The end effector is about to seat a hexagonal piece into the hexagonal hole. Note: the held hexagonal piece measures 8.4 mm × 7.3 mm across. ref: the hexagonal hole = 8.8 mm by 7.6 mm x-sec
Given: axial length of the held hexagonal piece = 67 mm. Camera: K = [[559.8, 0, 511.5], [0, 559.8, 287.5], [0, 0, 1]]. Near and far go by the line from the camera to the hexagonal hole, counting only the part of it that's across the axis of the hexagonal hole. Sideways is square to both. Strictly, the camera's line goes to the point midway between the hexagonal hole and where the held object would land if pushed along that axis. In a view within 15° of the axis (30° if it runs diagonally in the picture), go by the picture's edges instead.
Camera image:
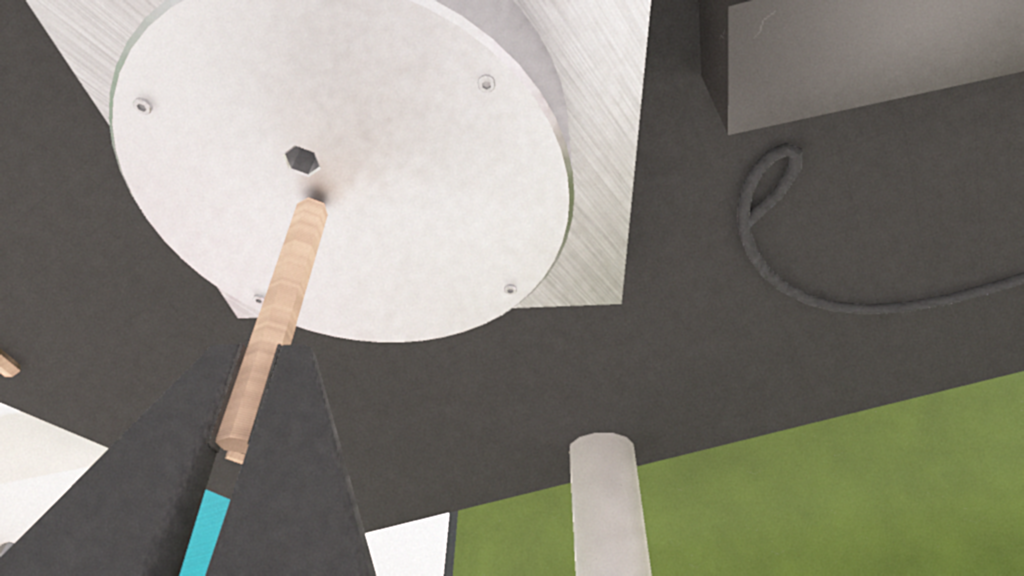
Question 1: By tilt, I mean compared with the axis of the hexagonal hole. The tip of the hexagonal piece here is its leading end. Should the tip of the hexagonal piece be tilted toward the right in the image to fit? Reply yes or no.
yes
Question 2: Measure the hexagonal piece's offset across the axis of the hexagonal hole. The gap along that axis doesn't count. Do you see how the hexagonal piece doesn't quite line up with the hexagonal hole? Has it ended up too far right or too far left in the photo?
It's ended up too far right.
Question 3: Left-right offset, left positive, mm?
-7 mm
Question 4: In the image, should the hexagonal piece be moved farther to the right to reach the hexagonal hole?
No
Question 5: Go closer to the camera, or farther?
Closer.
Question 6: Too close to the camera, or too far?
Too far.
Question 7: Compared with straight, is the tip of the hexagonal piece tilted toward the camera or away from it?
The tip is tilted 4° toward the camera.
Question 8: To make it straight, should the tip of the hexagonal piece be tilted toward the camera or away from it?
The tip should be tilted 4° away from the camera.
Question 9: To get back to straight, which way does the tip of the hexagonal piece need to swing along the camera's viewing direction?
Away from the camera
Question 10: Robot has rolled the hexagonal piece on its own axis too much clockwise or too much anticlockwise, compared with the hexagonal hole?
clockwise
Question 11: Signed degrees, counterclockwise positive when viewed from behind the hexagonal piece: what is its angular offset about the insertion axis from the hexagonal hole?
-5
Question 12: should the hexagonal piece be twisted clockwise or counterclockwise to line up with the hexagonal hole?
counterclockwise
